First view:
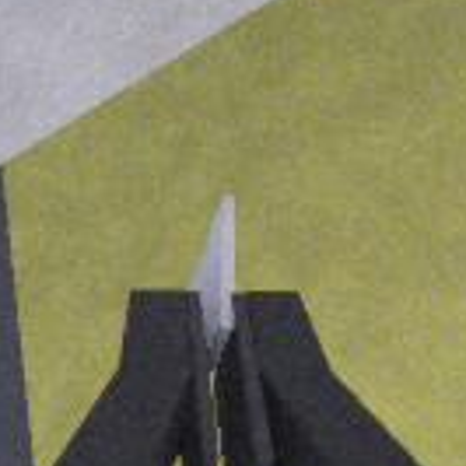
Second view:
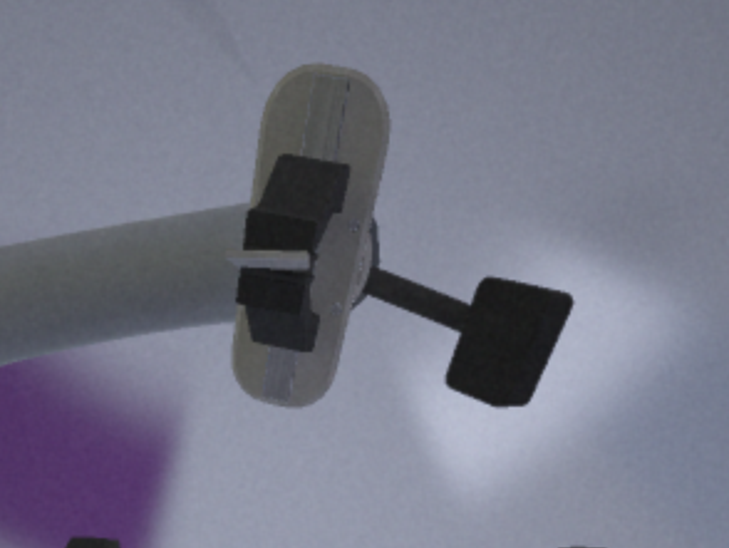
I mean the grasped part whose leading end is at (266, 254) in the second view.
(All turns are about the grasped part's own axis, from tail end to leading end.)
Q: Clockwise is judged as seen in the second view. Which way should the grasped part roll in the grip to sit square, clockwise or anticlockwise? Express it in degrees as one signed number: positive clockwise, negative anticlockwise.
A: 8
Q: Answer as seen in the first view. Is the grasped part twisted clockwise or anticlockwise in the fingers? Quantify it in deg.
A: clockwise, 8°
